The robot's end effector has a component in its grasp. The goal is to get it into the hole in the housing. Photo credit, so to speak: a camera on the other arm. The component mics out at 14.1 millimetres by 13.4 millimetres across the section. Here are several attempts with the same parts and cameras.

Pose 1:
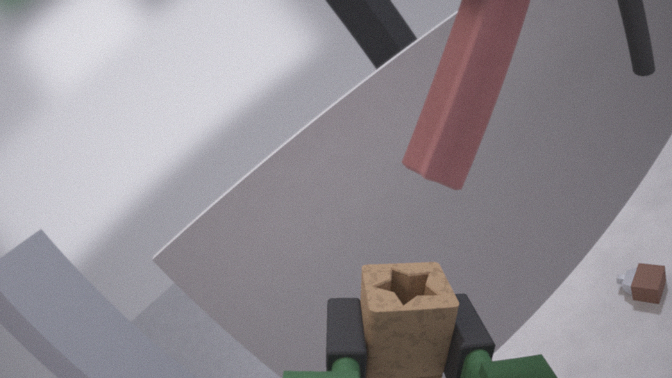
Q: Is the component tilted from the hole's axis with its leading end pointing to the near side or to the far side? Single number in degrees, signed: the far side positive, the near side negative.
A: -11

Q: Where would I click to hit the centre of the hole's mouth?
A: (407, 284)

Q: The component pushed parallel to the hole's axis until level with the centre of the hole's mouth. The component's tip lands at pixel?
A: (417, 308)

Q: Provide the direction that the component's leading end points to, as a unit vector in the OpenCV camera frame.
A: [-0.33, 0.91, 0.26]

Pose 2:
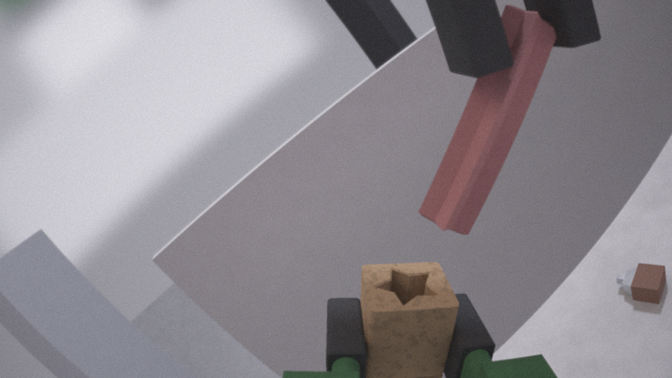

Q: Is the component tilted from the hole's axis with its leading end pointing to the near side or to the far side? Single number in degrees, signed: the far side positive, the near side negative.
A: -7

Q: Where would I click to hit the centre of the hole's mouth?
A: (407, 284)

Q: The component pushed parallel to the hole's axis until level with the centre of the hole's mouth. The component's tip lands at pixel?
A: (434, 283)

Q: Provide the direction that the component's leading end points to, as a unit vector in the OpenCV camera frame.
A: [-0.34, 0.88, 0.34]

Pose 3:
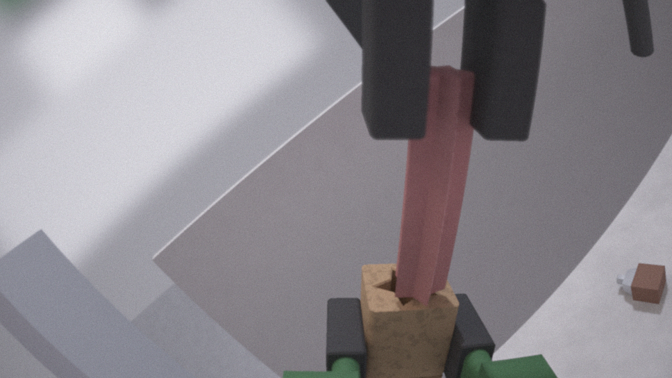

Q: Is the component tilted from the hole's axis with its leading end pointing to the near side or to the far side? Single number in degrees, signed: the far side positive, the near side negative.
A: +8

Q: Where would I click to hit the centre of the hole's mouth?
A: (407, 284)

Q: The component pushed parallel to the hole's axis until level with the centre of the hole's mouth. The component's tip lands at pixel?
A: (416, 292)

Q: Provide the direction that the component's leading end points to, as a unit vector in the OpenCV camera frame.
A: [0.02, 0.87, 0.50]

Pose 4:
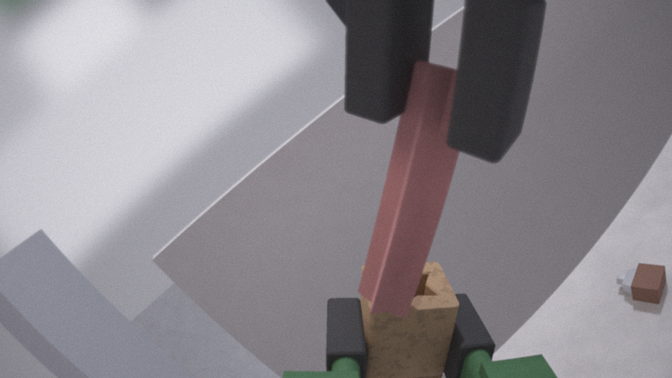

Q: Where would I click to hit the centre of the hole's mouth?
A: (407, 284)

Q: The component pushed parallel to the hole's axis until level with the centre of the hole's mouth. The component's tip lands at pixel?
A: (384, 309)

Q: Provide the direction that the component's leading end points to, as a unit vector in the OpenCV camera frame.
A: [-0.17, 0.91, 0.39]

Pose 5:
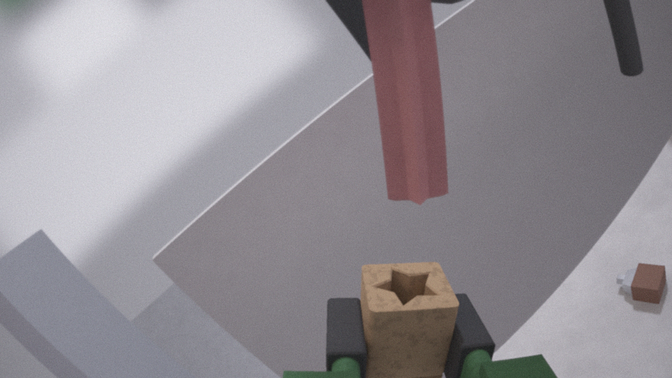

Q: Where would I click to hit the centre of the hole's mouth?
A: (407, 284)

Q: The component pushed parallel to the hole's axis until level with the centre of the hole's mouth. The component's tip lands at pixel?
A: (408, 291)

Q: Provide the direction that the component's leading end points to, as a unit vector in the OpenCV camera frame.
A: [0.15, 0.92, 0.37]

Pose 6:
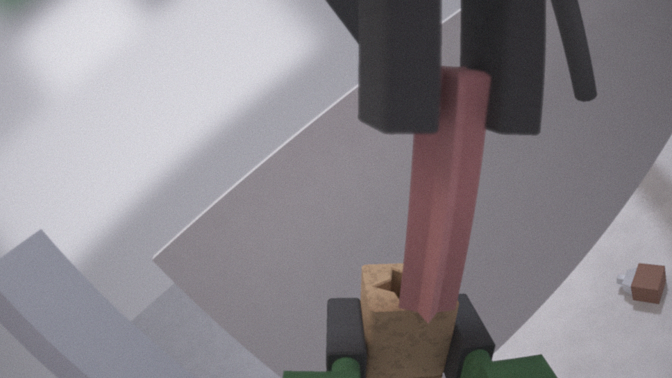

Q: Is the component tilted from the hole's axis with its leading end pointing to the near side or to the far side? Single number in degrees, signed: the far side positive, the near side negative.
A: +4

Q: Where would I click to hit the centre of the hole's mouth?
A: (407, 284)

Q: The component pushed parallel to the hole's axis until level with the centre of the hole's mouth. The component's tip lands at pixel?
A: (425, 309)

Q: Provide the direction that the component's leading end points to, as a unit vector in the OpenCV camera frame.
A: [0.02, 0.90, 0.44]
